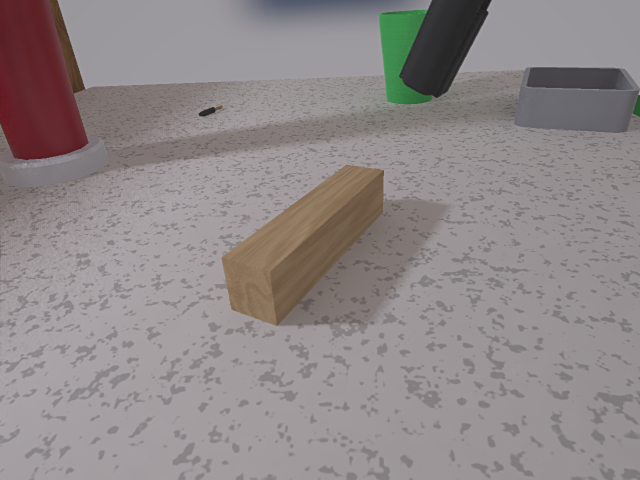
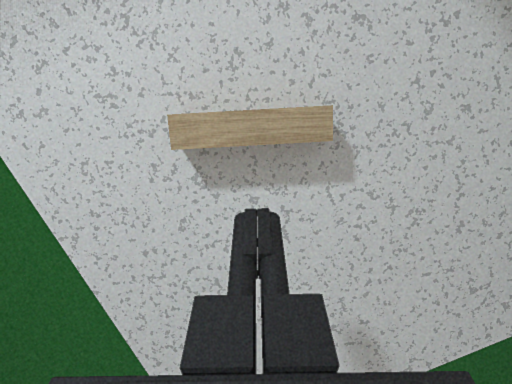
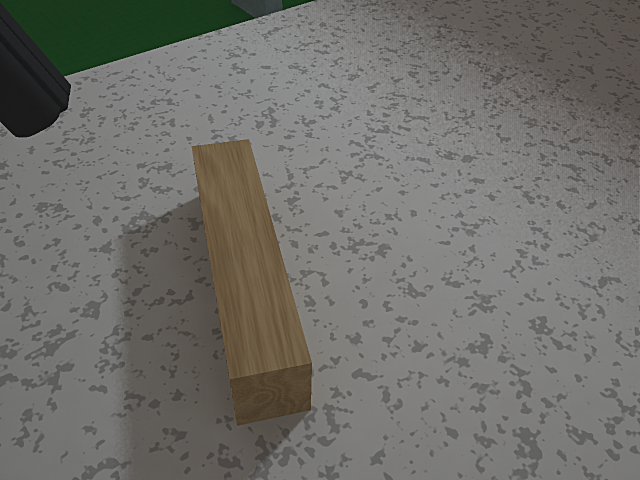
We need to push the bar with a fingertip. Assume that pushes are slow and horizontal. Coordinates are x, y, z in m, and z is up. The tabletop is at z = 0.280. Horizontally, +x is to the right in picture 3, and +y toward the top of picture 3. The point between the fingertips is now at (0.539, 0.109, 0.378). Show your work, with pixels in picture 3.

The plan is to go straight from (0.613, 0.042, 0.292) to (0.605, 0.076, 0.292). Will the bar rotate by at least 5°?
Center of mass: (243, 262)
Path: (285, 454) to (266, 366)
The line of the push goes through the center of mass.
That leaves almost no lever to turn it.
Answer: No.
